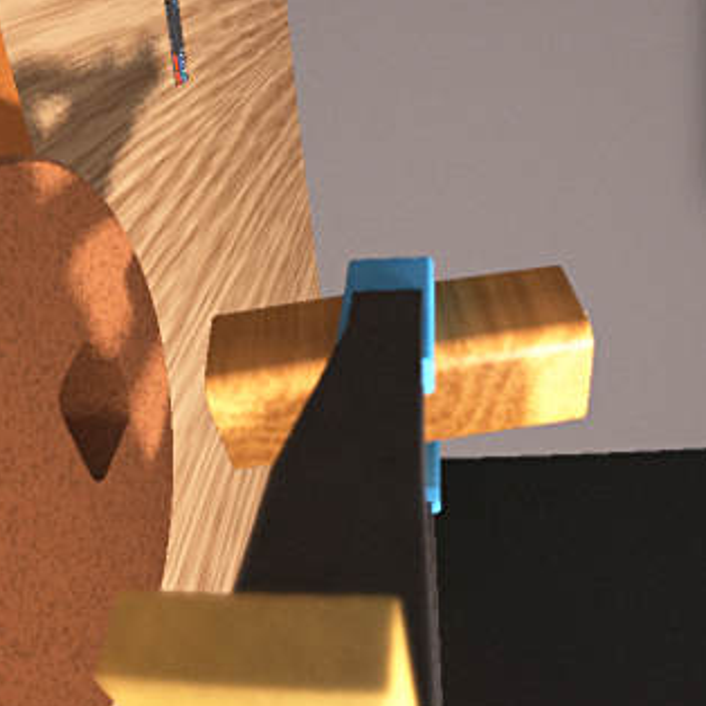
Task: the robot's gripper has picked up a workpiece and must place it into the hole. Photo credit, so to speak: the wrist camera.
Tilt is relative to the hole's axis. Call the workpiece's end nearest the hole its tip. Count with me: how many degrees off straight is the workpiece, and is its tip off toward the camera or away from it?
5 degrees, toward the camera.

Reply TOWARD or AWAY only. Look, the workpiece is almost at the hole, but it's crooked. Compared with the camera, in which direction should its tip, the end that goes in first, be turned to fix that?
AWAY

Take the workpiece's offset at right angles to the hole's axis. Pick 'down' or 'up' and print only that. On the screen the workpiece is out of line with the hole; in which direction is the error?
up

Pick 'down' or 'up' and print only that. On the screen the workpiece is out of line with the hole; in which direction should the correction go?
down

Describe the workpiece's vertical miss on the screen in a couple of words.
Too far up

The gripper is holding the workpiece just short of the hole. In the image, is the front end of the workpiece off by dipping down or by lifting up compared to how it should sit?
down

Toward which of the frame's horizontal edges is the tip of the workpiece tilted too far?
Toward the bottom edge

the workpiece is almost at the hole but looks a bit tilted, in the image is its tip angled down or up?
its tip is angled down.
